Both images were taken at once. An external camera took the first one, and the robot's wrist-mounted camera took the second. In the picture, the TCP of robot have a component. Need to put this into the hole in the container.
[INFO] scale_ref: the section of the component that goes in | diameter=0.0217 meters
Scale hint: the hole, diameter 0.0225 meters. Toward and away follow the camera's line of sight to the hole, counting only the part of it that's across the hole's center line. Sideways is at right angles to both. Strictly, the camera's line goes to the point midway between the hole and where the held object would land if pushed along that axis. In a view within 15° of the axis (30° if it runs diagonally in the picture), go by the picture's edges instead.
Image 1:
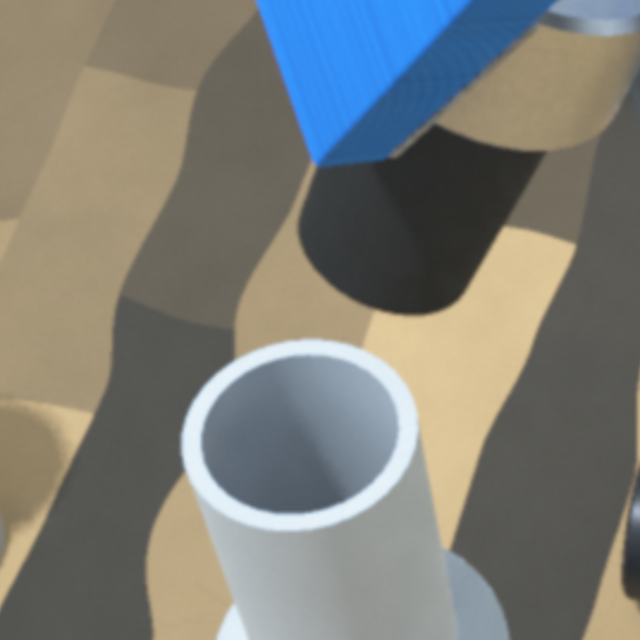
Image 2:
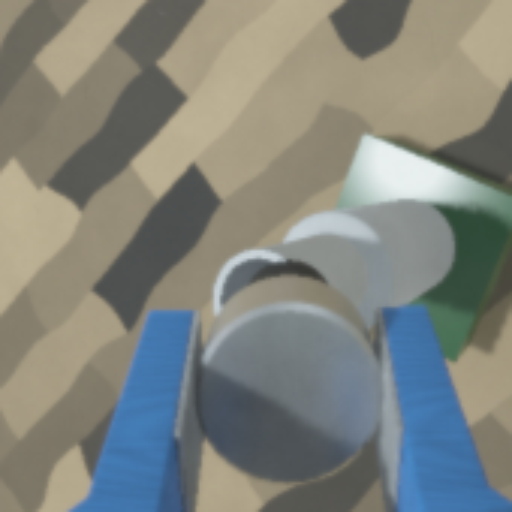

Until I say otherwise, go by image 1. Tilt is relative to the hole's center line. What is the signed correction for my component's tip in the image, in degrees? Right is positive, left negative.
26°
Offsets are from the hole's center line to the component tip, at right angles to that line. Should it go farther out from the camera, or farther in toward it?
Farther in toward the camera, 9.0 mm.
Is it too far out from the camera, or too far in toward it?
Too far out from the camera, 9.0 mm.
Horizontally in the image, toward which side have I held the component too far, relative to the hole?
The right.
